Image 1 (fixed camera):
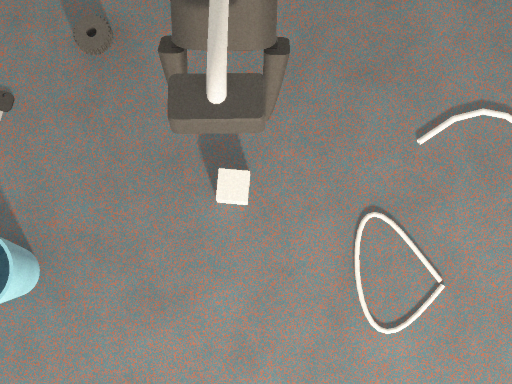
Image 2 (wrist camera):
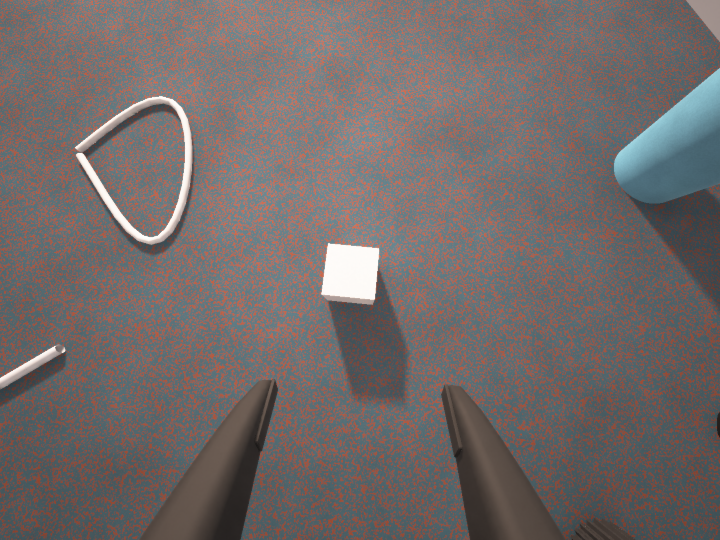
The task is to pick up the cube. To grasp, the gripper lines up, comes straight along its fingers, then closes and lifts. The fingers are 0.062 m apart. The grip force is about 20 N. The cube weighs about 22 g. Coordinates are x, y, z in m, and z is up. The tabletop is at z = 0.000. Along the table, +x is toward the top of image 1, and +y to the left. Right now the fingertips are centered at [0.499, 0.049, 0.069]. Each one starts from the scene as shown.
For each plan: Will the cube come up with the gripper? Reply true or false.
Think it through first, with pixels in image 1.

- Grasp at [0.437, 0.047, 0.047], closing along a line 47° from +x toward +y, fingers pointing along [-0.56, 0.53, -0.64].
Open fingertips: [203, 168] and [253, 215]
Their height above the table: 0.047 m
Way in: clear.
Between the pads: nothing. They close 0.020 m to the side of it.
Answer: false

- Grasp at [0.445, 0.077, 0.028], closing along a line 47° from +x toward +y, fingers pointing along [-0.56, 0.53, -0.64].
Open fingertips: [171, 163] and [220, 209]
Their height above the table: 0.028 m
Way in: clear.
The fingers overlap it by 0.005 m from their tips.
They meet a corner or a slope.
That's too steep for friction to hold.
Answer: false

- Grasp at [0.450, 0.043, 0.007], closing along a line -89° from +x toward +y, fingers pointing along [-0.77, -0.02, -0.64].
Open fingertips: [201, 183] and [266, 182]
Their height above the table: 0.007 m
Way in: clear.
The fingers overlap it by 0.018 m from their tips.
Width at the pads: 0.029 m
Once gripped, the pads press on it head-on.
Weight: about 22 g
Center of mass: [233, 187]
The pads can hold that.
Answer: true

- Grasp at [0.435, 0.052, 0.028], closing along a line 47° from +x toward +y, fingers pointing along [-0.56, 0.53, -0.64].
Open fingertips: [198, 173] and [247, 219]
Their height above the table: 0.028 m
Way in: clear.
The fingers overlap it by 0.005 m from their tips.
They meet a corner or a slope.
That's too steep for friction to hold.
Answer: false

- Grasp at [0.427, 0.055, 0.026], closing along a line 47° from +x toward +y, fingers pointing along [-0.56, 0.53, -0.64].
Open fingertips: [195, 182] and [244, 228]
Their height above the table: 0.026 m
Way in: clear.
The fingers overlap it by 0.008 m from their tips.
They meet a corner or a slope.
That's too steep for friction to hold.
Answer: false
